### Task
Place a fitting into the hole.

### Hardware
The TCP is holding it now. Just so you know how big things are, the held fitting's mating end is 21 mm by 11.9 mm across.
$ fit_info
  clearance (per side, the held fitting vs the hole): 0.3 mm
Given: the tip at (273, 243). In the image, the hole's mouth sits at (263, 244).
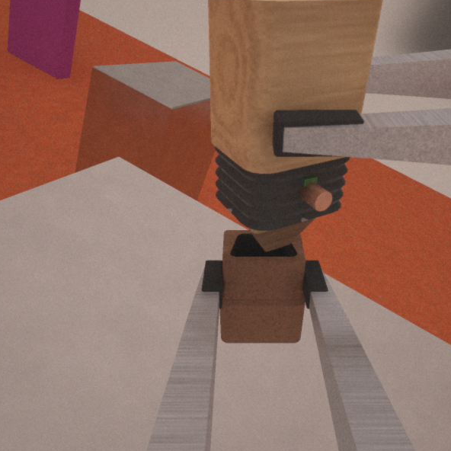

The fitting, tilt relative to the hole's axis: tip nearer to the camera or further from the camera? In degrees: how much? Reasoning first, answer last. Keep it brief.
If it were straight, the fitting would be seen about 53° from end-on
It's seen about 55° from end-on
Its back end leans 55 - 53 = 2° further from the camera, so its tip points nearer to the camera
So: 2° nearer

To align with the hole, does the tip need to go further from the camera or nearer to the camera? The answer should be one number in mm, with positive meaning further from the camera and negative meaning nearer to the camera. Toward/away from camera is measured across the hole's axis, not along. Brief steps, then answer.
Tip at (273, 243), hole at (263, 244)
Gap along the axis ≈ 7.4 mm
Pushed straight in, it lands at (272, 262)
Its miss has a component of 17.3 px nearer to the camera
Scale that way ≈ 1.95 px/mm
Offset = 17.3 / 1.95 = 8.9 mm
So: 8.9

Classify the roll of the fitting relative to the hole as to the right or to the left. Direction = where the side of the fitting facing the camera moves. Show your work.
Across its tip, its midline runs from (261, 247) to (285, 240)
Matched to the hole, that would run from (259, 243) to (288, 243)
So it's rolled about 28° to the right
So: Right
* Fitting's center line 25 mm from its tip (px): (279, 167)
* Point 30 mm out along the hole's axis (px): (266, 162)
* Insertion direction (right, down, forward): [0.00, 0.81, 0.58]
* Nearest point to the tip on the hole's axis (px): (263, 226)
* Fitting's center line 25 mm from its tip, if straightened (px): (278, 169)
